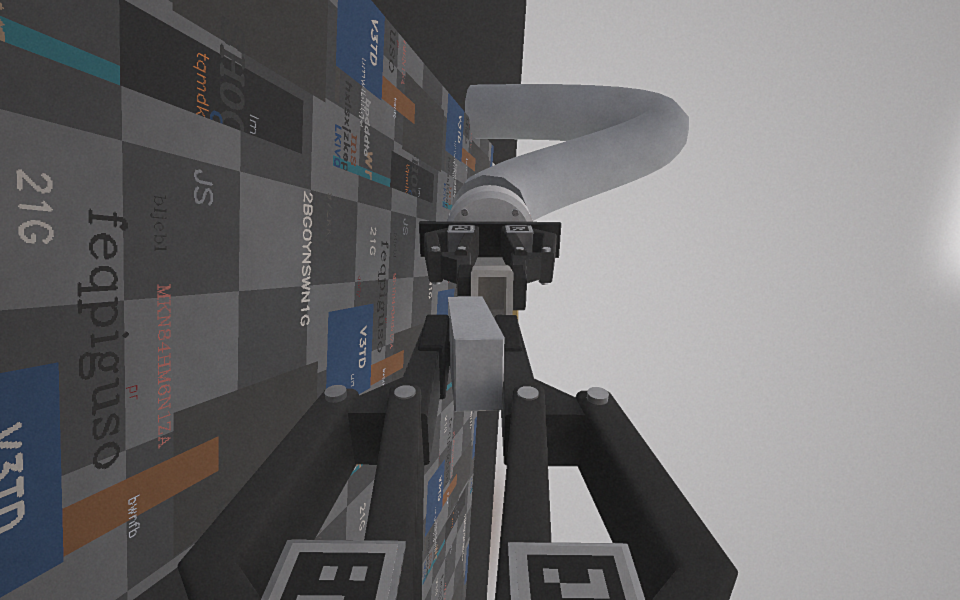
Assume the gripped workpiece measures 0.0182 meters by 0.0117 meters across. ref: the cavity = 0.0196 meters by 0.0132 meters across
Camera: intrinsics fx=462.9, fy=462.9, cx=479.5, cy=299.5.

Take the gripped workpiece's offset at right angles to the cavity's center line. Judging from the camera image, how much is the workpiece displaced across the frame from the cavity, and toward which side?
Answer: 10 mm toward the left

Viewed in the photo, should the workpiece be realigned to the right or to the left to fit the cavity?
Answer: Right

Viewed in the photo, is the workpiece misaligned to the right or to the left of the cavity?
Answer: Left

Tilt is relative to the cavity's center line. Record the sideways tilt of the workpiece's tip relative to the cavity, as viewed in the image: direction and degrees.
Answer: Left, 6°

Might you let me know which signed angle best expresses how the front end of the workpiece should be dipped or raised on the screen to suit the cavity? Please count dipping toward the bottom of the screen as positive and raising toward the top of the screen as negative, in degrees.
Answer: +2°

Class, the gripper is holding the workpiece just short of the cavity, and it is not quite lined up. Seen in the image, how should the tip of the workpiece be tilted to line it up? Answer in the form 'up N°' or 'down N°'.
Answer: down 2°

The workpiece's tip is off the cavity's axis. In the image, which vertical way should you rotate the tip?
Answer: Down
